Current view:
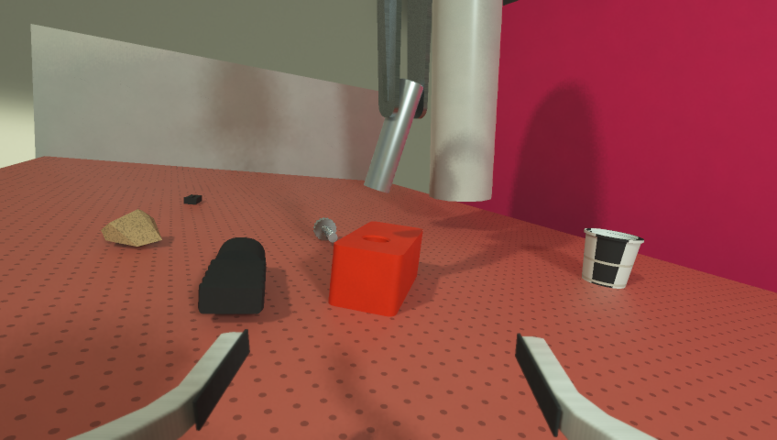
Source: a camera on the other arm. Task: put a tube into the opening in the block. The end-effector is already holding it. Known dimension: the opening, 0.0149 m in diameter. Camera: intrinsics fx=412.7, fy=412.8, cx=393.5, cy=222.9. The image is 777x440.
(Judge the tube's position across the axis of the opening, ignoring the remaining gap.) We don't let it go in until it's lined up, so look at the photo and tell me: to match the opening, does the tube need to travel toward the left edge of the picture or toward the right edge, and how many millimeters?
Toward the right edge, 3.0 mm

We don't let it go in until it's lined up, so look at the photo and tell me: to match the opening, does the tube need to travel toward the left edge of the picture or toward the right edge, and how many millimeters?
Toward the right edge, 3.0 mm

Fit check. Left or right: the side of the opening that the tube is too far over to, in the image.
Left

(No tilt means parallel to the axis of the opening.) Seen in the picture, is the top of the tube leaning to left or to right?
right

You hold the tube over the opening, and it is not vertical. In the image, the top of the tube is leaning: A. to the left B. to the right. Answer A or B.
B
